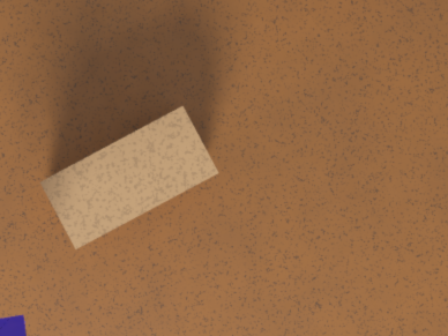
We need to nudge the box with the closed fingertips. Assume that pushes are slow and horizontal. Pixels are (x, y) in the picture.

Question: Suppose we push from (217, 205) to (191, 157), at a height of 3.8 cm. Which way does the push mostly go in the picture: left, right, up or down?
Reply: up

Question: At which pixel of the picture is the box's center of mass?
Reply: (127, 175)

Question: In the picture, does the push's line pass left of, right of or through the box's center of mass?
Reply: Right of it

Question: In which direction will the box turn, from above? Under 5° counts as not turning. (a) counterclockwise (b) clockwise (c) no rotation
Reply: a
